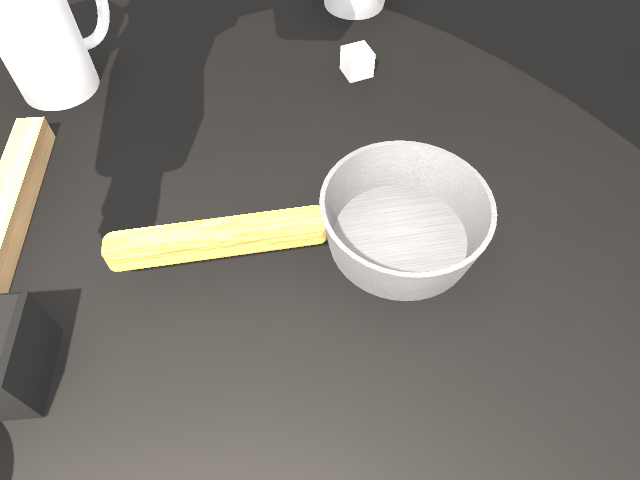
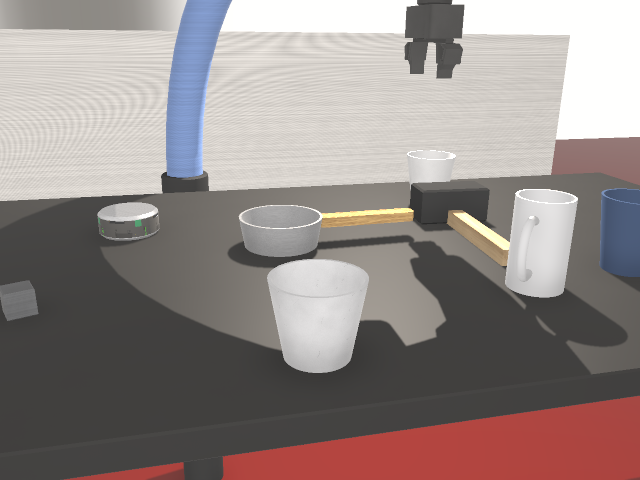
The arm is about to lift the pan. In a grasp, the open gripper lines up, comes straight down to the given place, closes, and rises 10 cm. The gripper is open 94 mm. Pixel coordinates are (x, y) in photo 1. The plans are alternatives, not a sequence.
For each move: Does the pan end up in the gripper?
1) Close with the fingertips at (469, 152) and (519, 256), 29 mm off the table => No
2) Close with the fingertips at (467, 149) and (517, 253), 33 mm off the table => No
